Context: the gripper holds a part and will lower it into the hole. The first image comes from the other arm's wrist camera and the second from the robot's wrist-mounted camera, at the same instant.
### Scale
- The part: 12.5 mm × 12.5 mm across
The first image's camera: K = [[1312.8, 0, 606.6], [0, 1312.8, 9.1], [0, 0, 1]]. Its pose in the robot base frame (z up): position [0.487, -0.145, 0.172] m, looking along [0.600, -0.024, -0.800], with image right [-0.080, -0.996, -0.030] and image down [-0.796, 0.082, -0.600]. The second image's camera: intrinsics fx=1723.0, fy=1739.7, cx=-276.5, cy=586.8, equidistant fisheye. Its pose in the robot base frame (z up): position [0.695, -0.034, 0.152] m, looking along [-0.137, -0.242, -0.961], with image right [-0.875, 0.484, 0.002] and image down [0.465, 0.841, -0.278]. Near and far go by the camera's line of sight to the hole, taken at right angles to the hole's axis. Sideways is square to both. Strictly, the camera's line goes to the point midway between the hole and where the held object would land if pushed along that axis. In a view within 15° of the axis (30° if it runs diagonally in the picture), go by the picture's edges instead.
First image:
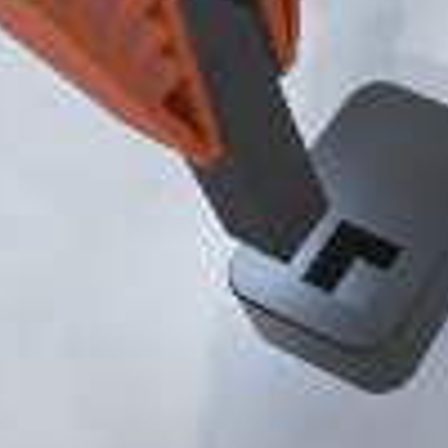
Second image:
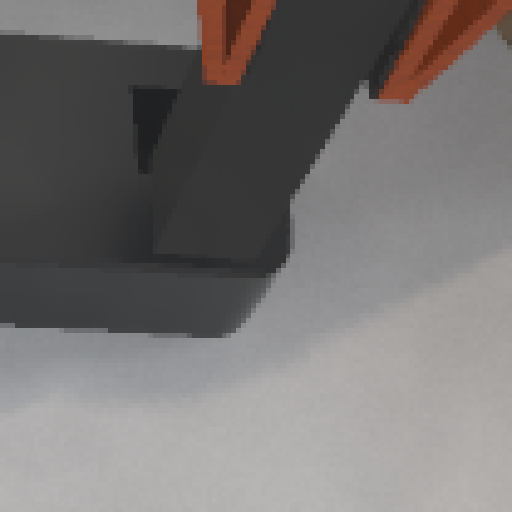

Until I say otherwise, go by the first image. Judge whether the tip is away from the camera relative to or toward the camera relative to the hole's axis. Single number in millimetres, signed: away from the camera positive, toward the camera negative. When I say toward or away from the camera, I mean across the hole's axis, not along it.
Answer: 11.0
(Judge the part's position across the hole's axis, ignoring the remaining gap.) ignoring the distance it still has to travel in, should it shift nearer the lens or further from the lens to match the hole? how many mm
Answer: nearer the lens, 11.0 mm
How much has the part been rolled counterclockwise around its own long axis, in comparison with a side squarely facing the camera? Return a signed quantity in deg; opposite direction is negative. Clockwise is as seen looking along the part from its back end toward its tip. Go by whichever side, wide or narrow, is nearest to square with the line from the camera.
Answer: 32
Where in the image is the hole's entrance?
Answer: (351, 263)
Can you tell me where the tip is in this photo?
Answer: (279, 221)
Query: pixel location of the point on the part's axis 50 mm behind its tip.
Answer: (197, 51)
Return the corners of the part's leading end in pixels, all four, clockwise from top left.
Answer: (271, 177), (331, 206), (287, 266), (227, 235)
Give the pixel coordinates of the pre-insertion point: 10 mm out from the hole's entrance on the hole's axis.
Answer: (340, 236)
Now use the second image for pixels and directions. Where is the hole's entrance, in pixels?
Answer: (183, 132)
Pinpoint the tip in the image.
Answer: (201, 210)
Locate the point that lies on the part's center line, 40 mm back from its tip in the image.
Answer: (298, 22)
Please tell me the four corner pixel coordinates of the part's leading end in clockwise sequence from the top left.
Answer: (149, 160), (247, 170), (254, 262), (153, 252)
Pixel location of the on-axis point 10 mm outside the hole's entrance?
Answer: (202, 89)
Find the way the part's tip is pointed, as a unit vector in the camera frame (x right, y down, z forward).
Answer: [0.00, 0.28, 0.96]
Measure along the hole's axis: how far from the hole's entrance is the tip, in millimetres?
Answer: 4.3 mm
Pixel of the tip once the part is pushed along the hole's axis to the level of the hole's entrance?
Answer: (192, 227)
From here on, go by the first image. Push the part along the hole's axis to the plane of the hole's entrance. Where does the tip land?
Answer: (285, 233)
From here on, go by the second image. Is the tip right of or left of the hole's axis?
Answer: Right
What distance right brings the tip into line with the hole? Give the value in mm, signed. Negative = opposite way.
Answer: -6.2
